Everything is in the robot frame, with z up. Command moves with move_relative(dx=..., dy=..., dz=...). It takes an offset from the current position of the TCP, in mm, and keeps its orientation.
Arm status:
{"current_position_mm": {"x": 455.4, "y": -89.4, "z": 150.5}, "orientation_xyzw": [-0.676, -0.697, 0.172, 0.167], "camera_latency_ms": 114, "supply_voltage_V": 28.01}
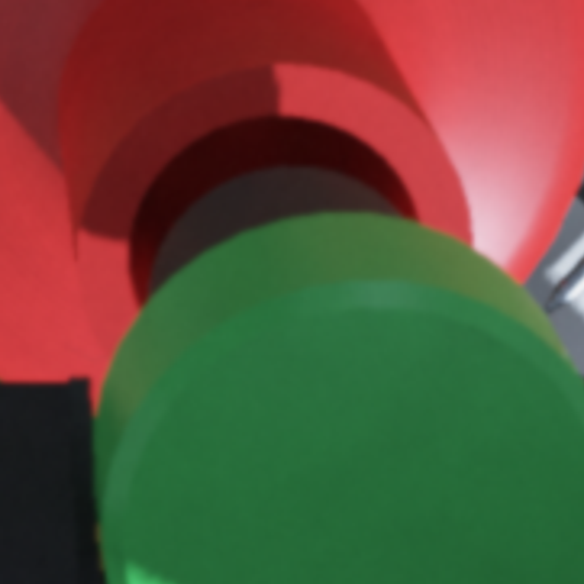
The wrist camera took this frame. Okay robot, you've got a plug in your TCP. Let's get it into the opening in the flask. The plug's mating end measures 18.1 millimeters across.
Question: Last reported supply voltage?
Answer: 28.01 V
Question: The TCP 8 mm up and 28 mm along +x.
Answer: move_relative(dx=28.0, dy=0.0, dz=8.0)
